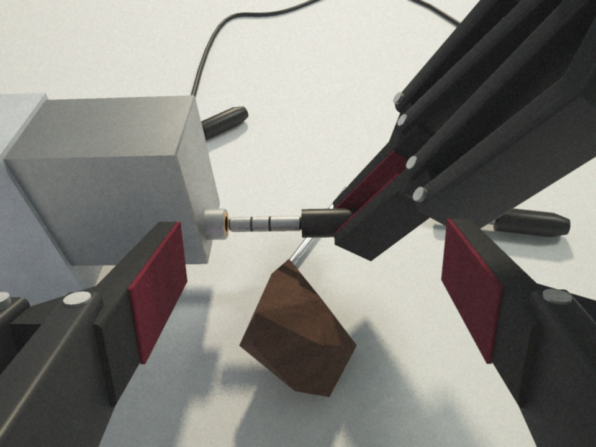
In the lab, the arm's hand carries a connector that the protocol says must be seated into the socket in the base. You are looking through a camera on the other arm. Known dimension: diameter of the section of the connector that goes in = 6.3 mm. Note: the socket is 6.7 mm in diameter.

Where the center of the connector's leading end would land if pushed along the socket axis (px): (225, 224)
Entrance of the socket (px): (226, 224)
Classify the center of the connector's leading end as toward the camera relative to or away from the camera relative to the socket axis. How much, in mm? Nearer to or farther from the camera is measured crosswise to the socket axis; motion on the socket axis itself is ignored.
Toward, 0.8 mm
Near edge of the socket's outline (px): (224, 224)
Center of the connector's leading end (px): (229, 224)
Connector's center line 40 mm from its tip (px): (326, 223)
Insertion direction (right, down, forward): [-1.00, 0.02, 0.05]
